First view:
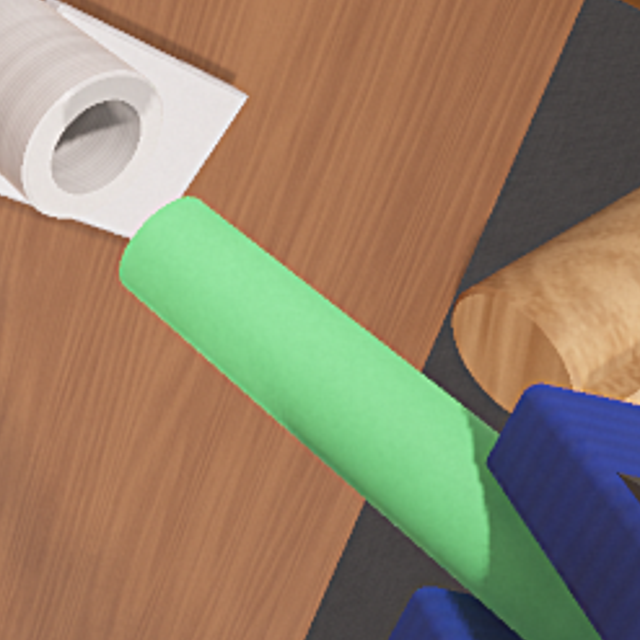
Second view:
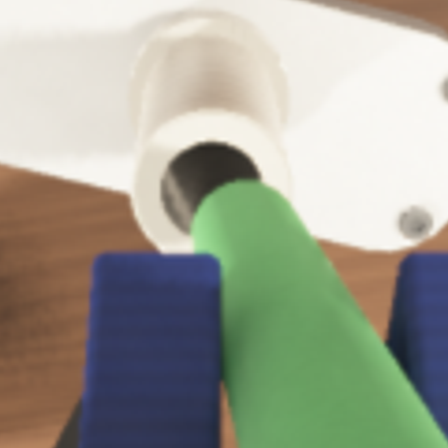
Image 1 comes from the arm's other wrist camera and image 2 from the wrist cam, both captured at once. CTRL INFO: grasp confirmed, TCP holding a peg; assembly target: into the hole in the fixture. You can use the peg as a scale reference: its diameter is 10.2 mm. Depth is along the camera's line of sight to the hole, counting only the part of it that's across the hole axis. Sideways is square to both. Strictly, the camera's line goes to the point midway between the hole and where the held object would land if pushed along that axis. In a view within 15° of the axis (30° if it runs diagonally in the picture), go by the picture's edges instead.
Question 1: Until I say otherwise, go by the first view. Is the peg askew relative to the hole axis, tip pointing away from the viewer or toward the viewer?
Toward
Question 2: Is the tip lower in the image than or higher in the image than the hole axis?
Lower
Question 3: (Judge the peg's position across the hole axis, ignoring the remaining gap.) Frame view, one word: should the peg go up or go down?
up
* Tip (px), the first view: [162, 243]
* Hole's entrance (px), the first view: [96, 148]
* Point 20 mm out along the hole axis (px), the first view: [236, 264]
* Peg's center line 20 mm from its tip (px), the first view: [337, 388]
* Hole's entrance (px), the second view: [212, 192]
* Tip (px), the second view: [246, 235]
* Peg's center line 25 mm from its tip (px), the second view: [276, 306]
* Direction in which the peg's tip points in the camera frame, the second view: [-0.07, -0.36, 0.93]
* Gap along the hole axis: 12.1 mm
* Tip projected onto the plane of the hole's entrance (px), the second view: [242, 195]
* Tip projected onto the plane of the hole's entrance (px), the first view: [83, 174]
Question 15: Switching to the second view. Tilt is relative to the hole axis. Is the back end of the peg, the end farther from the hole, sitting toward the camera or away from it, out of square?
Toward the camera
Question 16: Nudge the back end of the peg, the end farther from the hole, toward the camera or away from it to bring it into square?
Away from it
